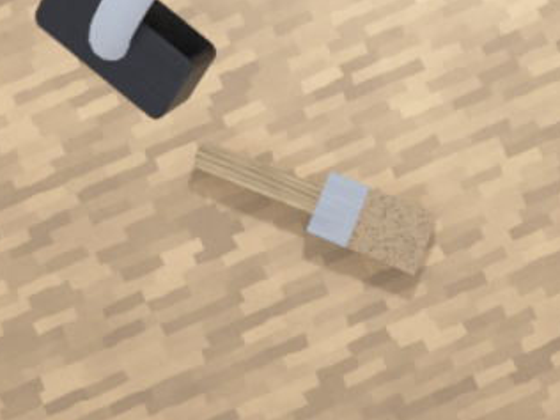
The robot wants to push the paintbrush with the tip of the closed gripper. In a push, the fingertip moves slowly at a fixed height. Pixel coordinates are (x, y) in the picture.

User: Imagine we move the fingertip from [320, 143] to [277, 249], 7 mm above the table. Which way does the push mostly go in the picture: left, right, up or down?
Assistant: down

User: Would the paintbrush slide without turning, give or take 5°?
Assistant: No.
